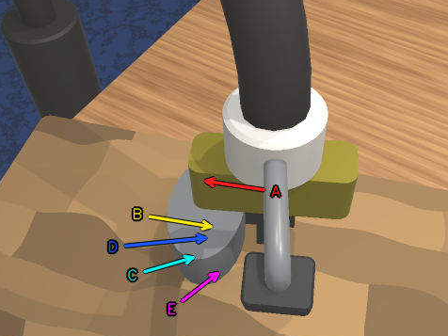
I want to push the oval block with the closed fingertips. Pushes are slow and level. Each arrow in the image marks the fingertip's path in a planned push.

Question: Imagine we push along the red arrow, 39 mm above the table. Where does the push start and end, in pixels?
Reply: From [263, 189] to [206, 181]

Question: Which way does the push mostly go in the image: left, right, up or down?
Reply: left

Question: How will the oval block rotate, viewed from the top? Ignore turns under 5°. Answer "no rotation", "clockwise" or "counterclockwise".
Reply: counterclockwise
